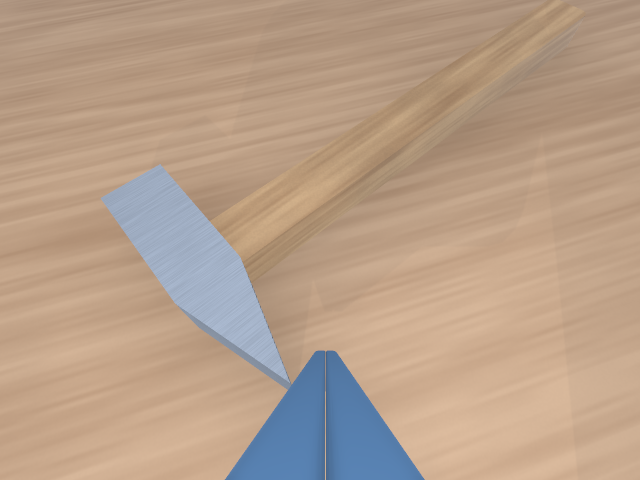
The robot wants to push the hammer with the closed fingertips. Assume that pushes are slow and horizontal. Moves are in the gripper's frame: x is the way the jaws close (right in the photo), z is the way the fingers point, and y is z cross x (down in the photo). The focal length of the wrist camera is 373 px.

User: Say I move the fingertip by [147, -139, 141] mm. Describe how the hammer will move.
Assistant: It slides along with almost no turn.

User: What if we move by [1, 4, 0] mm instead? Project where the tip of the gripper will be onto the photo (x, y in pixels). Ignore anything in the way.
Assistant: [328, 367]

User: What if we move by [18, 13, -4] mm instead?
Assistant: [381, 399]

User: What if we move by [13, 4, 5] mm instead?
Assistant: [365, 357]
